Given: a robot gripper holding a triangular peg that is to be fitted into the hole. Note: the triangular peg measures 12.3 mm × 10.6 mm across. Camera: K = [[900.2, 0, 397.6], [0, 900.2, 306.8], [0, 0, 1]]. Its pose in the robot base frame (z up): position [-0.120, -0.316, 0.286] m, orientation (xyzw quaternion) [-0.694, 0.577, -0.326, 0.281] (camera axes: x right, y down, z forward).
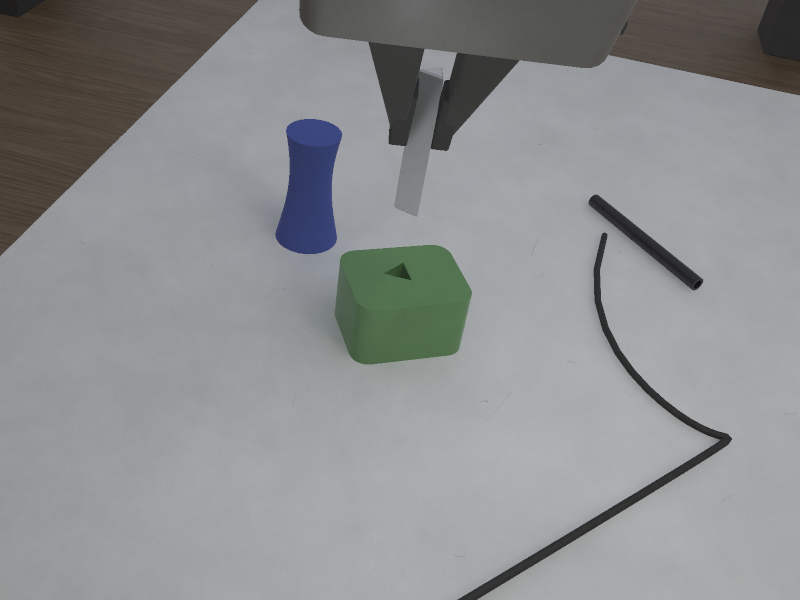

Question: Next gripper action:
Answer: Turn the triangular peg 17 degrees counterclockwise, as seen from its rear end. Then push it straight in.
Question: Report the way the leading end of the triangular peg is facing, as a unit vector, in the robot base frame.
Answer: [-0.03, 0.02, -1.00]
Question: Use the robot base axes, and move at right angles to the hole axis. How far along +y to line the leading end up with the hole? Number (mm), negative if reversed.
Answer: 0.0
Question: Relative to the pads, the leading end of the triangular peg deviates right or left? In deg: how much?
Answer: Left, 1 degree
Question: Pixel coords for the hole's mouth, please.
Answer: [399, 271]
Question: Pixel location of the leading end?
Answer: [409, 210]
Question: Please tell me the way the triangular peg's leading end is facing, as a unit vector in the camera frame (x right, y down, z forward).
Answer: [-0.15, 0.78, 0.60]
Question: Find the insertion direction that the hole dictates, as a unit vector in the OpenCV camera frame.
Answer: [-0.13, 0.77, 0.63]
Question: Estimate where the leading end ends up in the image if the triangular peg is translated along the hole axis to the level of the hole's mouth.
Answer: [399, 271]
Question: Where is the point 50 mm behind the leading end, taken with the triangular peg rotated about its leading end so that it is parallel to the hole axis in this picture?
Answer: [425, 110]
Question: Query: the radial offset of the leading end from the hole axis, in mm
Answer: 0.1 mm
